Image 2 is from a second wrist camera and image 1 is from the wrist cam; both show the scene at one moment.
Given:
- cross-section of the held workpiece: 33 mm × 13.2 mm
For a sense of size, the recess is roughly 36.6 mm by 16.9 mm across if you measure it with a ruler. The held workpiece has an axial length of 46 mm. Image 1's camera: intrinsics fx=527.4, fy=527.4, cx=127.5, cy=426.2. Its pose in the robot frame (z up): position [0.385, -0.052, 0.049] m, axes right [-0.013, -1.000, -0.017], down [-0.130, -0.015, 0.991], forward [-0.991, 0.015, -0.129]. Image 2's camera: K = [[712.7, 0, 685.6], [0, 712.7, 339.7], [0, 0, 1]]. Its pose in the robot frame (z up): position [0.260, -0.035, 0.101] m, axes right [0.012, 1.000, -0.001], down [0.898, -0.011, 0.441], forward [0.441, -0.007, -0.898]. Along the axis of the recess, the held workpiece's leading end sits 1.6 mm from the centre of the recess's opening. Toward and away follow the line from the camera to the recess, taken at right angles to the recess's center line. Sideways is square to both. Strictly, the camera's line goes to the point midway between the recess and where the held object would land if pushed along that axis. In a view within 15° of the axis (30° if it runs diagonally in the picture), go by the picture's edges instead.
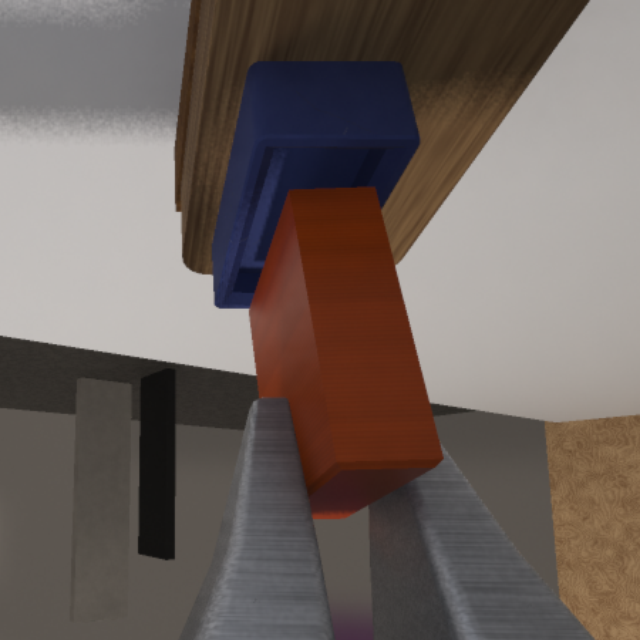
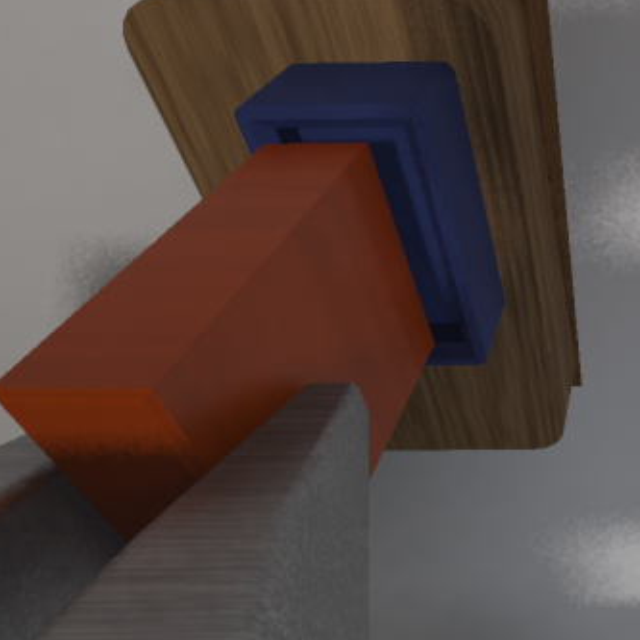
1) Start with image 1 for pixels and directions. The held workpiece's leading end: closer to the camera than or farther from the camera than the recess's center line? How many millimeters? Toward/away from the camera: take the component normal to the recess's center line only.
farther, 2.0 mm

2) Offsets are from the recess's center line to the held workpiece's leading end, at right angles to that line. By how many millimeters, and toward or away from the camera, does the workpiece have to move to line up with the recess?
2.0 mm toward the camera.

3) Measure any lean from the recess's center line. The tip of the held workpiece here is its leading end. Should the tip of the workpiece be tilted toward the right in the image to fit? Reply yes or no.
yes

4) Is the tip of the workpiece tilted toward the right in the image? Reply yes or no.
no
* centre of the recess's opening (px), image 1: (296, 241)
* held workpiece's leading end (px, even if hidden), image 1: (301, 255)
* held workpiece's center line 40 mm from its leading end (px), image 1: (337, 462)
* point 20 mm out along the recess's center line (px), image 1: (308, 337)
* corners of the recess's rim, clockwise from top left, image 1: (275, 157), (388, 158), (311, 300), (232, 300)
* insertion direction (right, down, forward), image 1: [0.02, -0.93, 0.36]
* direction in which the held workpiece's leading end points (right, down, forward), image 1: [-0.02, -0.93, 0.37]
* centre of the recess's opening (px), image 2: (375, 254)
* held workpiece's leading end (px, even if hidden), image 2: (360, 250)
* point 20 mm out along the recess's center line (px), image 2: (321, 343)
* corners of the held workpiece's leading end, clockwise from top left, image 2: (277, 147), (365, 146), (429, 336), (356, 335)
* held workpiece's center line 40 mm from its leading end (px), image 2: (203, 474)
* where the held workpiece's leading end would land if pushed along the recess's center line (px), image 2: (364, 244)
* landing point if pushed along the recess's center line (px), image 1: (300, 248)
